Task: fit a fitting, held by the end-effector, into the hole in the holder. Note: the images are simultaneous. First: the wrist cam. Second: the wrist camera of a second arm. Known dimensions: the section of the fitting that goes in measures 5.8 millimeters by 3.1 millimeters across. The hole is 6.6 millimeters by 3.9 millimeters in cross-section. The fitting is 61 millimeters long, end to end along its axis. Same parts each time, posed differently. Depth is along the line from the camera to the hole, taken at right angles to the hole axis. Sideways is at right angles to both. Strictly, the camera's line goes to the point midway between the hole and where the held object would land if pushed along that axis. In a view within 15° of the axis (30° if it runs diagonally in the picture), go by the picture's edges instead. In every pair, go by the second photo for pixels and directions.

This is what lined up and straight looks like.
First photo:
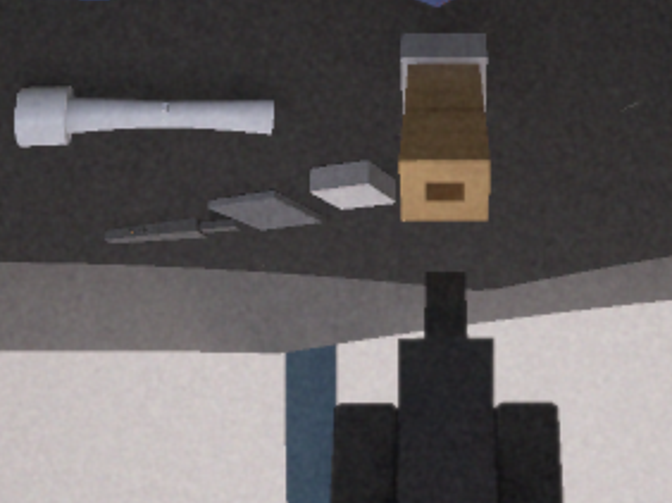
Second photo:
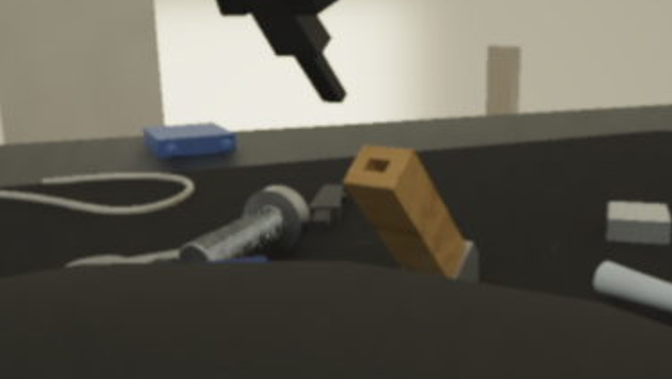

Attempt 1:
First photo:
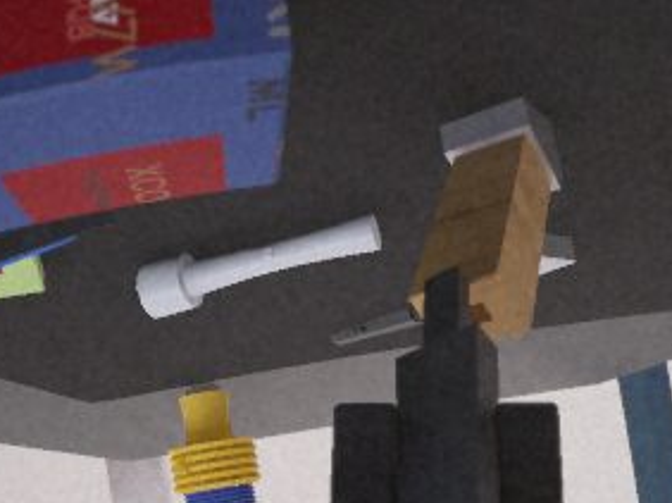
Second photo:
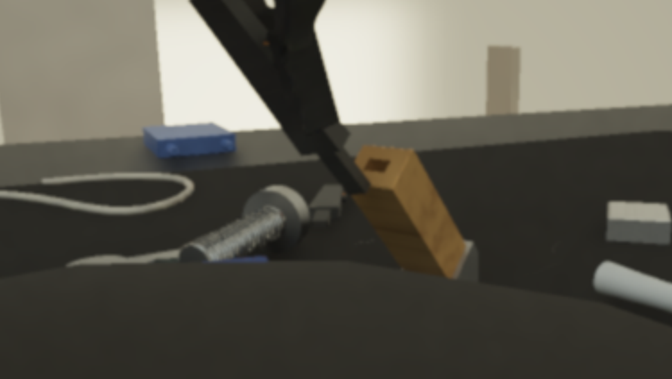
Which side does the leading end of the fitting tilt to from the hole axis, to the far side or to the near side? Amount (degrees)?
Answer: near side, 10°
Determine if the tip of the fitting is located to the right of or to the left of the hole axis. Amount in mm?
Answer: left, 7 mm
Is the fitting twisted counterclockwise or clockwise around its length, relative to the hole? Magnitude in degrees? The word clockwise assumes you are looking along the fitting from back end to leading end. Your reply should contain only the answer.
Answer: counterclockwise, 4°
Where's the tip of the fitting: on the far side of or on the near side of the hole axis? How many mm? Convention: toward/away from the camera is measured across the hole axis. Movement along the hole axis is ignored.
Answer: near side, 5 mm
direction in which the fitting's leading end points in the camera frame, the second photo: [0.51, 0.64, 0.57]

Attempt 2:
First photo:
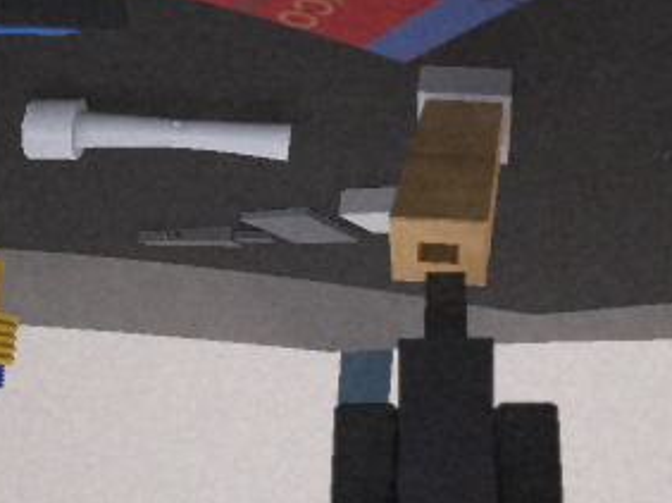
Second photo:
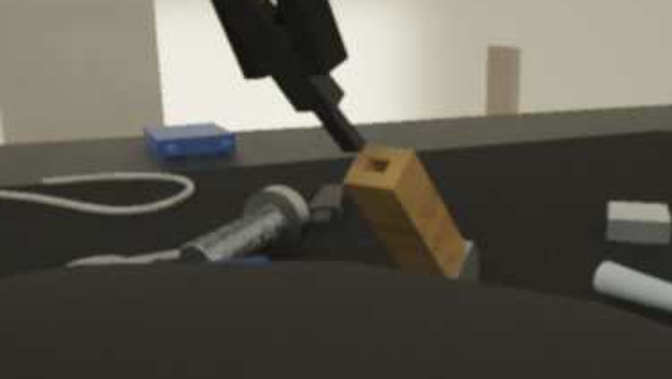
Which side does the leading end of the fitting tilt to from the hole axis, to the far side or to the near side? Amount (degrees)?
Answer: near side, 5°
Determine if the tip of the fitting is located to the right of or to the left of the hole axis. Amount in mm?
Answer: left, 2 mm
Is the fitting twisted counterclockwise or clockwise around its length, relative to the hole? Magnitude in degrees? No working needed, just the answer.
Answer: 0°
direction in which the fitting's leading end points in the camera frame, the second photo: [0.50, 0.59, 0.63]
